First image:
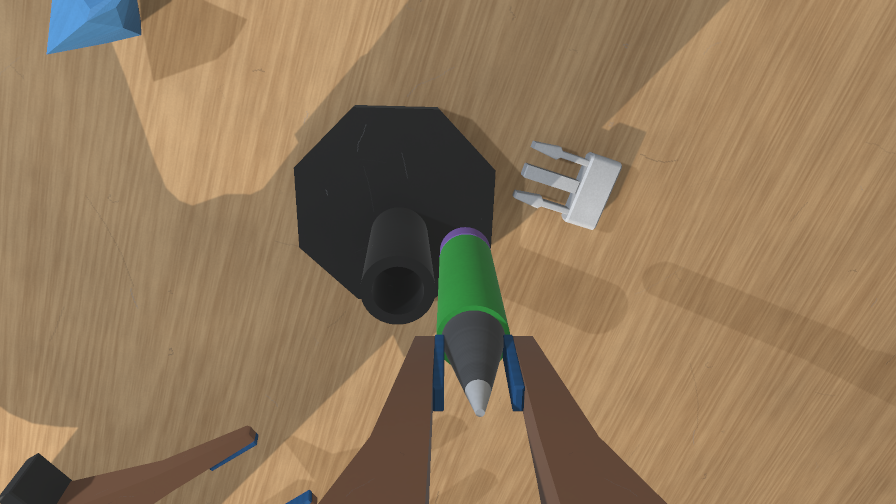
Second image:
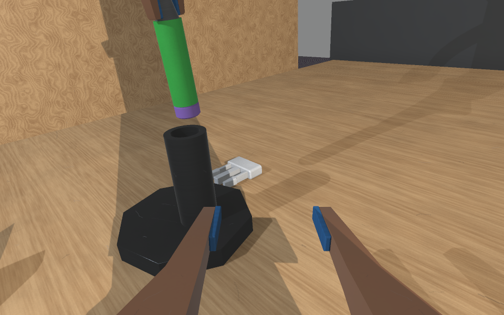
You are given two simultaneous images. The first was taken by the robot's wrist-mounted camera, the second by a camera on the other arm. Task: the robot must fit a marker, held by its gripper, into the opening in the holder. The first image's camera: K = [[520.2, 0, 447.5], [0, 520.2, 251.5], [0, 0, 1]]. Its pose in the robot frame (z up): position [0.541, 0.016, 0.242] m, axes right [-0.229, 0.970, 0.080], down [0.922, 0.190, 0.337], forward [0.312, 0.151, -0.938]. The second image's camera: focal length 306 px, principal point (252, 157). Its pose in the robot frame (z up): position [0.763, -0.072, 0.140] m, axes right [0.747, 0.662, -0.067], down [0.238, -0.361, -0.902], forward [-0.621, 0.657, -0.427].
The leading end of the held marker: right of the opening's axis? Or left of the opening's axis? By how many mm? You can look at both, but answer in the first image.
24.4 mm right
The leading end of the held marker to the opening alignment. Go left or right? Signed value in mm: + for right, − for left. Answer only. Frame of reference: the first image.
-24.4
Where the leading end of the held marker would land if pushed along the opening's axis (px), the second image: (189, 118)
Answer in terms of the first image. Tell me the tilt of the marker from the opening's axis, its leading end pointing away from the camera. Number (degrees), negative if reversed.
0.8
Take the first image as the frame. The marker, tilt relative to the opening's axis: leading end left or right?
Right
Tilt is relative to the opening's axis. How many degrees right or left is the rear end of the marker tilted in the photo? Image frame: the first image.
4.6° left.
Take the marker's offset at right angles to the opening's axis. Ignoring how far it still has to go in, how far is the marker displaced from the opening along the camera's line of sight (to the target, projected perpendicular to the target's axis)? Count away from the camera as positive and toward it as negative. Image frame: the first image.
-12.5 mm
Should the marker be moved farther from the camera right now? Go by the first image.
Yes
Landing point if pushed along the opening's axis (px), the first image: (464, 247)
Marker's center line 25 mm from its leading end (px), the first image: (467, 278)
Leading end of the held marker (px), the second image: (188, 114)
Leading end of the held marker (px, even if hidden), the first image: (465, 250)
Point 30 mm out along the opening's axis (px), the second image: (176, 82)
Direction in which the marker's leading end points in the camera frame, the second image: [0.11, 0.87, 0.49]
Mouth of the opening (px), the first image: (398, 291)
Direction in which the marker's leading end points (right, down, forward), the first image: [0.00, -0.33, 0.94]
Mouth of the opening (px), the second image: (184, 131)
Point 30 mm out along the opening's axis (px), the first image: (397, 333)
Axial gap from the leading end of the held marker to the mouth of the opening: 2.4 mm
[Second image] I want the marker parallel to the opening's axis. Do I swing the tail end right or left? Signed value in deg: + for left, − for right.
-3.3
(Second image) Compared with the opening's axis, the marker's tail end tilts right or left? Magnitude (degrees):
3.3° left
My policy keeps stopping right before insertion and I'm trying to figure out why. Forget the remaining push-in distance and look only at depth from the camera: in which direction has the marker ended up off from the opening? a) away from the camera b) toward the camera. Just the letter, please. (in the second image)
a
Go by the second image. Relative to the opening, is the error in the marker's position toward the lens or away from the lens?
Away from the lens
